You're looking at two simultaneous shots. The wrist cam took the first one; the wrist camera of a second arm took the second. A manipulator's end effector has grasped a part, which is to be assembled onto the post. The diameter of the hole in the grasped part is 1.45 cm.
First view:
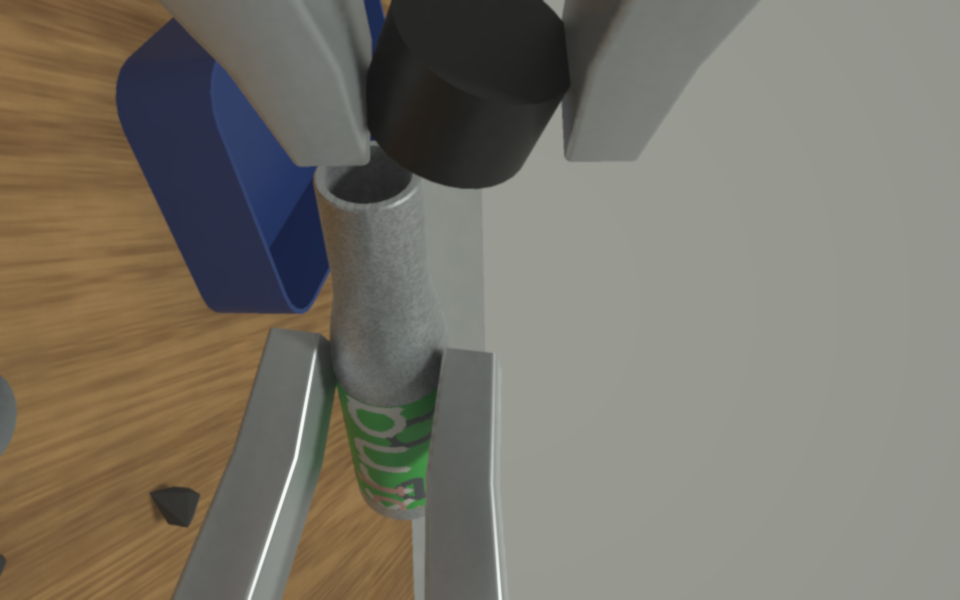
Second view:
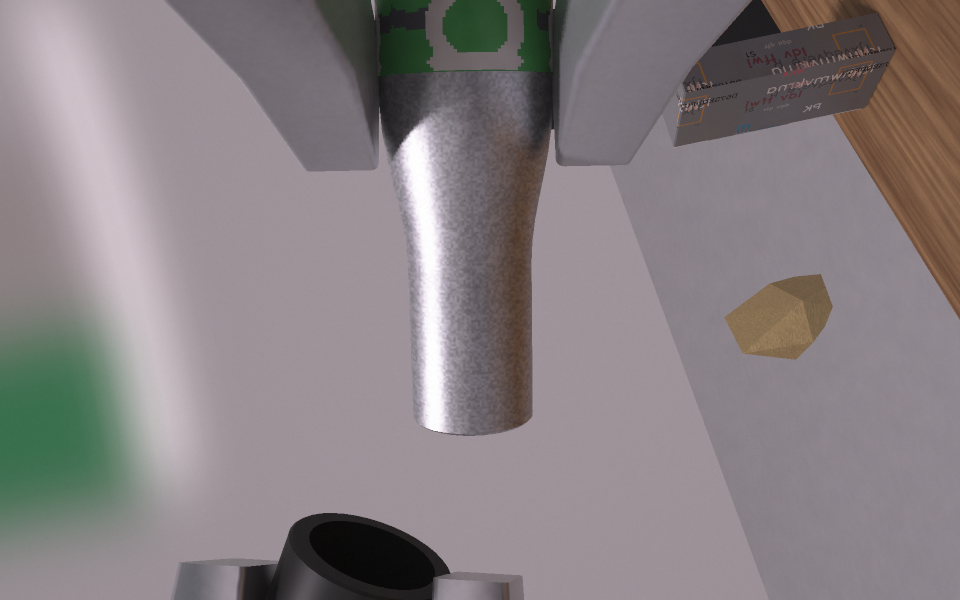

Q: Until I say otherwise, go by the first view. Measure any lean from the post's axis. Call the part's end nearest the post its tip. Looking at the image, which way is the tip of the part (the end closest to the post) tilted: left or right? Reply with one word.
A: left
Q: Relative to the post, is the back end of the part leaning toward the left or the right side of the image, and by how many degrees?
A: Toward the right side, 19.3 degrees
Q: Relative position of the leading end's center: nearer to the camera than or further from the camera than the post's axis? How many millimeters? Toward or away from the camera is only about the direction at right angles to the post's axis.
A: nearer, 9 mm
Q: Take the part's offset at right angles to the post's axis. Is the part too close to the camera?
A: Yes.
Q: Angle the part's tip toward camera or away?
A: toward
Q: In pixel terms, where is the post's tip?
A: (368, 173)
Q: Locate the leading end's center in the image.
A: (446, 120)
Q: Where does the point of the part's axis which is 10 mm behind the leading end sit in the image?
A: (479, 50)
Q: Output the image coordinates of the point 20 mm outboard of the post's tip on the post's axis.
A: (349, 28)
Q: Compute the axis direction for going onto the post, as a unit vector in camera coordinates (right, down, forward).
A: [0.00, 0.66, 0.75]
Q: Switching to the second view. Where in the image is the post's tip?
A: (473, 415)
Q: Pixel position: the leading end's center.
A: (373, 553)
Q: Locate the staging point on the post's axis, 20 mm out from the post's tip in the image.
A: (476, 577)
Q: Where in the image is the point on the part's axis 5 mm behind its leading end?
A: (358, 594)
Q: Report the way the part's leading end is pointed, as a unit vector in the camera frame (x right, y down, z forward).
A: [0.34, -0.93, -0.11]
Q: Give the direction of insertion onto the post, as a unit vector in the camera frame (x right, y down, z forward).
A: [-0.02, -0.98, -0.20]
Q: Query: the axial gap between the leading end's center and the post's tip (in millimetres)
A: 14 mm
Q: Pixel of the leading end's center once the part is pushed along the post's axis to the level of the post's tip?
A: (367, 436)
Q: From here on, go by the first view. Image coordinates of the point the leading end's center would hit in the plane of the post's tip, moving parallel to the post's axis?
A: (450, 214)
